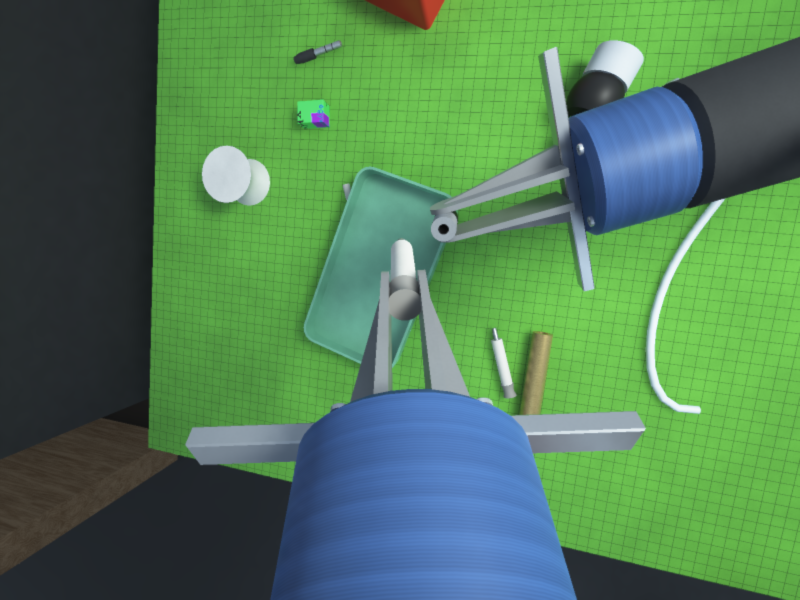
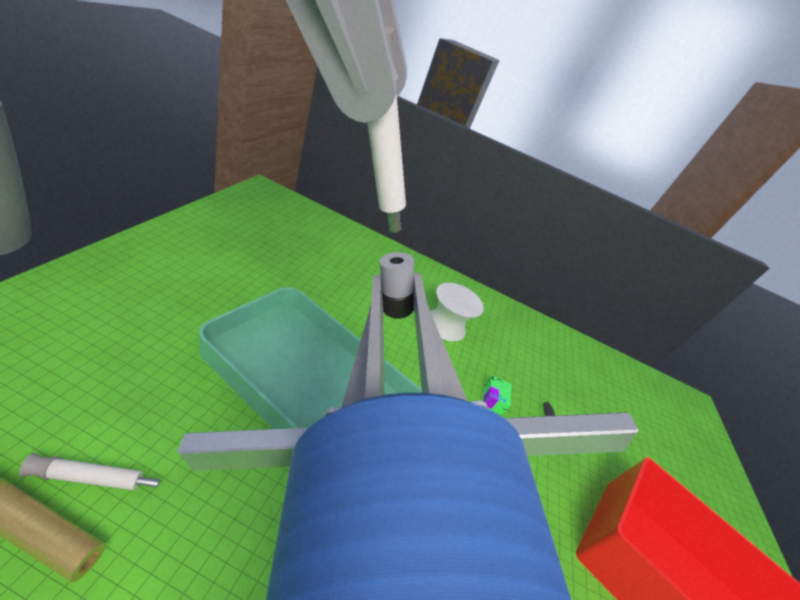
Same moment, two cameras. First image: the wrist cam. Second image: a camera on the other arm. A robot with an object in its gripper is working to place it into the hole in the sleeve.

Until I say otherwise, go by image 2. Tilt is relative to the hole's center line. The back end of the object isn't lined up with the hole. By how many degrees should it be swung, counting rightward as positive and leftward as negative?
+3.6°
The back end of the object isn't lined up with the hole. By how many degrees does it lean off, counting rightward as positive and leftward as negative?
-3.6°
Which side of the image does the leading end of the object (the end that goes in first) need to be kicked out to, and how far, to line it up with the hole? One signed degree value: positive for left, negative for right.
3.6°
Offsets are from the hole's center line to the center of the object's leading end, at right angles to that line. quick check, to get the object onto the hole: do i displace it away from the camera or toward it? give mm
toward the camera, 22.7 mm
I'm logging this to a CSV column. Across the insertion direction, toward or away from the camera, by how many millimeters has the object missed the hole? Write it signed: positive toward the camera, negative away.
-22.7
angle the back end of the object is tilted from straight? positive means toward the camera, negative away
+9.7°
